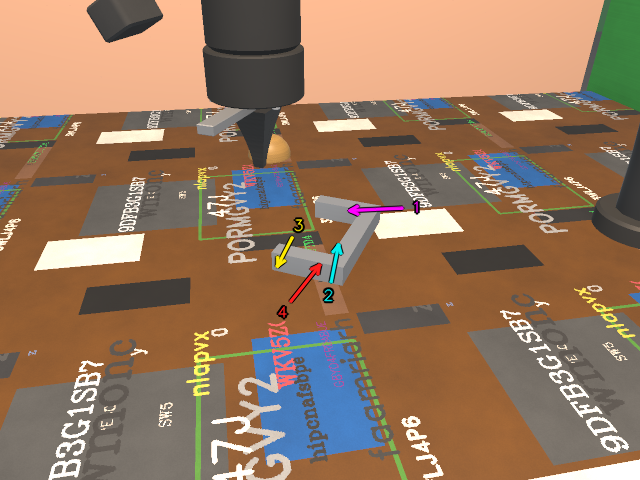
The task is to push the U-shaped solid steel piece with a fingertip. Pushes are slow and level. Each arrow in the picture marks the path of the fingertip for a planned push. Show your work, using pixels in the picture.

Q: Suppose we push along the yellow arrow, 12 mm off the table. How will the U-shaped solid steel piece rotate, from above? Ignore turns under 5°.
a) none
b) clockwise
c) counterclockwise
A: Center of mass: (340, 237)
Path: (292, 237) to (277, 266)
Looking along the push, its line passes 43 mm right of the center of mass.
Pushing on the right turns it counterclockwise.
Answer: c
